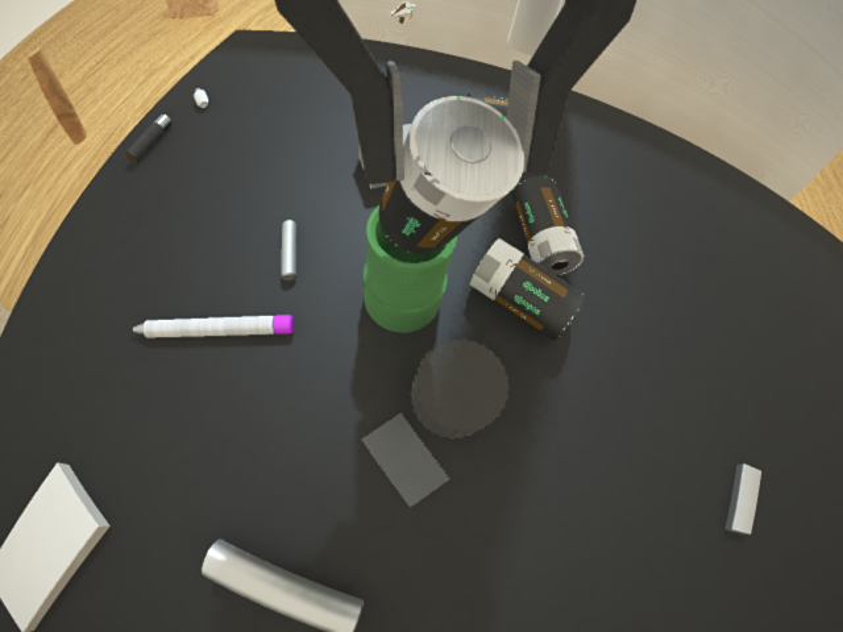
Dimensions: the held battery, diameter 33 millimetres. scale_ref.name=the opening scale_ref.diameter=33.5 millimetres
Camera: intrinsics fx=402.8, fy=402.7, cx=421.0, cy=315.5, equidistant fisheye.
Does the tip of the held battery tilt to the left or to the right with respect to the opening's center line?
left
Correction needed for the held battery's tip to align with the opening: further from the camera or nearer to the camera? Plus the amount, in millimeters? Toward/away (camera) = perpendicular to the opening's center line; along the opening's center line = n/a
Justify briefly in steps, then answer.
Tip at (418, 215), opening at (412, 229)
Gap along the axis ≈ 18.0 mm
Pushed straight in, it lands at (414, 240)
Its miss has a component of 10.5 px nearer to the camera
Scale that way ≈ 1.79 px/mm
Offset = 10.5 / 1.79 = 5.9 mm
Answer: further, 5.9 mm
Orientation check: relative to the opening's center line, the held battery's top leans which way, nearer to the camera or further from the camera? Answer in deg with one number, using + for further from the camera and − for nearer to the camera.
-19
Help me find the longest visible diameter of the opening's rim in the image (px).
74 px
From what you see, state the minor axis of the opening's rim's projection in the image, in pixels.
58 px
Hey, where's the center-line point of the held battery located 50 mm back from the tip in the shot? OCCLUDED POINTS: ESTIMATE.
(457, 162)
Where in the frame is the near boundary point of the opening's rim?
(407, 260)
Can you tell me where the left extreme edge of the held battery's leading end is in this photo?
(379, 206)
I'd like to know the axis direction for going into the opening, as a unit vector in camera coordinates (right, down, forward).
[-0.11, 0.41, 0.90]
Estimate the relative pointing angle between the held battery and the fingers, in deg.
38°
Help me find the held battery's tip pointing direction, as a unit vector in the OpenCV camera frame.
[-0.23, 0.08, 0.97]
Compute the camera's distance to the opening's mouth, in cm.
18.3 cm
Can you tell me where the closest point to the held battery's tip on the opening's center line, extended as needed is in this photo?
(416, 203)
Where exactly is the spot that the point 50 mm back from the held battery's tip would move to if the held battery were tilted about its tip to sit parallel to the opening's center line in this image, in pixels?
(435, 117)
